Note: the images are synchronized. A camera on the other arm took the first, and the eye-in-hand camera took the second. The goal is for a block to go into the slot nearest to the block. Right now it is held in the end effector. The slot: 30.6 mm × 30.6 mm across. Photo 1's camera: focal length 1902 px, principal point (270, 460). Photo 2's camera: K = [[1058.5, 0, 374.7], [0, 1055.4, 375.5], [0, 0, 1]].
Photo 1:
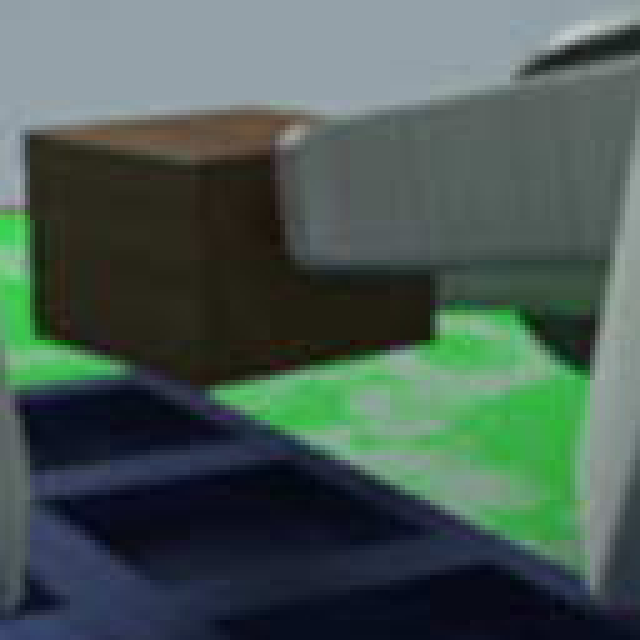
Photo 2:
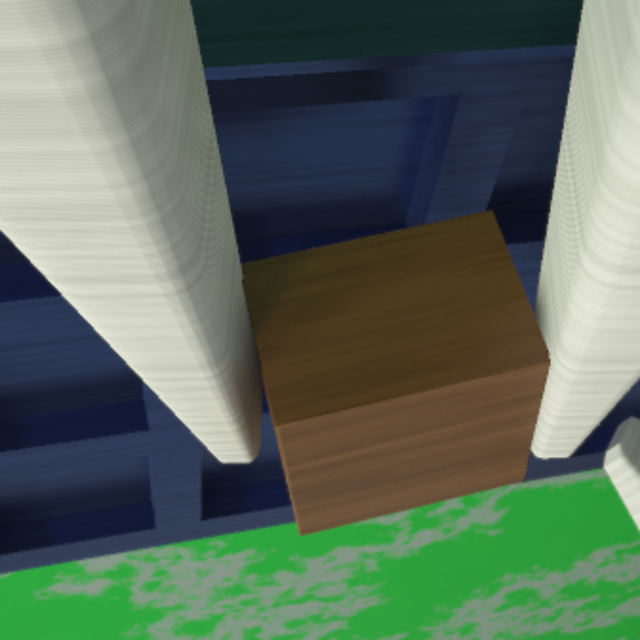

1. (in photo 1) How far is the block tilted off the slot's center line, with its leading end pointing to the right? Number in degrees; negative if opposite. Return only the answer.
0
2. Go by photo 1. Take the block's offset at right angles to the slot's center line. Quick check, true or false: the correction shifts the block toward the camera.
False
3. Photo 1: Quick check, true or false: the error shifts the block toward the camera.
True
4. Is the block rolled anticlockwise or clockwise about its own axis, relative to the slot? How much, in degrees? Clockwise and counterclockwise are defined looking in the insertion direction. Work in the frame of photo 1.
10 deg anticlockwise
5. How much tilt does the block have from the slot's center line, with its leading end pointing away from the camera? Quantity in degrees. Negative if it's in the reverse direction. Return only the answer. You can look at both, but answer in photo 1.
0
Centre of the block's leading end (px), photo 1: (231, 341)
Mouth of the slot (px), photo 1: (230, 516)
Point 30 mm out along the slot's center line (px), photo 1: (225, 223)
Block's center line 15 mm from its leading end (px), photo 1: (229, 188)
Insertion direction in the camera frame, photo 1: [0.01, 0.96, 0.29]
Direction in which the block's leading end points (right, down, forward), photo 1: [0.01, 0.96, 0.29]
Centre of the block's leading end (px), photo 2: (368, 308)
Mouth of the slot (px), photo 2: (323, 192)
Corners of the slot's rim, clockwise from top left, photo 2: (205, 113), (460, 94), (416, 255), (203, 279)
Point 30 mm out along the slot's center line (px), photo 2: (383, 389)
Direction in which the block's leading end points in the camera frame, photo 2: [-0.25, -0.83, 0.49]
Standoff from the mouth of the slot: 18.6 mm
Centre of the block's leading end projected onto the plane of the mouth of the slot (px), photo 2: (333, 192)
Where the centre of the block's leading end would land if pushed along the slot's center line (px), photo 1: (234, 520)
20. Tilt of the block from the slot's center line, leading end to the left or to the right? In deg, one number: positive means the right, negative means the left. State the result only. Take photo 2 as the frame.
0
